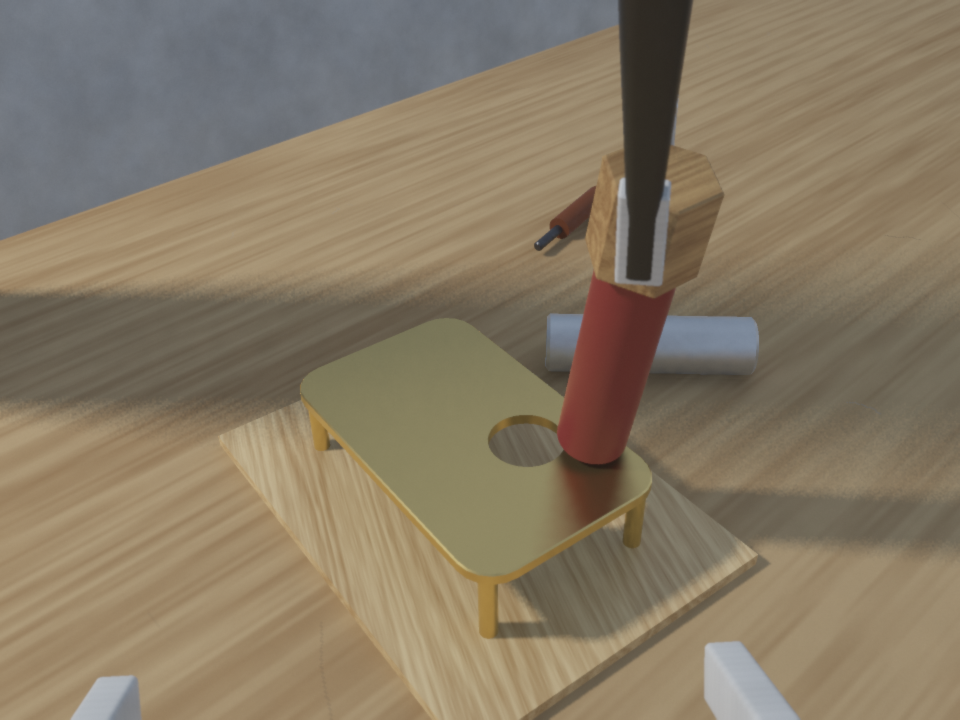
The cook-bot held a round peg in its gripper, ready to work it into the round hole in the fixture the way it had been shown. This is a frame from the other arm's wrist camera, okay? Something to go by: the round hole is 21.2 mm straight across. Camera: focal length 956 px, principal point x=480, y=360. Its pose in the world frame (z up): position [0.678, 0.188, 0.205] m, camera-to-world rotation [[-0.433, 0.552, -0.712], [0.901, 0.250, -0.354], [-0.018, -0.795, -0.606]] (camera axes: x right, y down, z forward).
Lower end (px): x=591, y=436
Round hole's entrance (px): x=526, y=440
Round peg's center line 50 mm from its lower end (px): x=628, y=300
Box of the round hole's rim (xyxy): [487, 414, 565, 466]
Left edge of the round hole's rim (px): x=487, y=438
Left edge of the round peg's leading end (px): x=557, y=431
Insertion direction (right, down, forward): [0.02, 0.80, 0.61]
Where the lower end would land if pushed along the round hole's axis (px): x=591, y=445
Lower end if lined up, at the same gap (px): x=526, y=430
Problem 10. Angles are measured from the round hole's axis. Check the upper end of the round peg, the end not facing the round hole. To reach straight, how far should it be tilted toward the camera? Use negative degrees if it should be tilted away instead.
-8.8°
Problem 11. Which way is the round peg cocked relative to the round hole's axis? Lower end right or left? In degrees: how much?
Left, 6.8 degrees
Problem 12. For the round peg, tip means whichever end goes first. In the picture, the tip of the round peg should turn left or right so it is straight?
right
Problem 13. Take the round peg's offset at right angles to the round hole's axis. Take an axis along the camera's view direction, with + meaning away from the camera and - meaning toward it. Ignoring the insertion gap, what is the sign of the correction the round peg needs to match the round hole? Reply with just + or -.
+
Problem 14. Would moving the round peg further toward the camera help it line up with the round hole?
No
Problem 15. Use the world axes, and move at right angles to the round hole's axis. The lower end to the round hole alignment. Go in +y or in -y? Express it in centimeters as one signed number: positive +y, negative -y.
-1.7
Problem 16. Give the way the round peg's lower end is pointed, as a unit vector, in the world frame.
[-0.10, -0.16, -0.98]
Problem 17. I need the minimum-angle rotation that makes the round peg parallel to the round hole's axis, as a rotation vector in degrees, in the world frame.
[9, -6, 0]
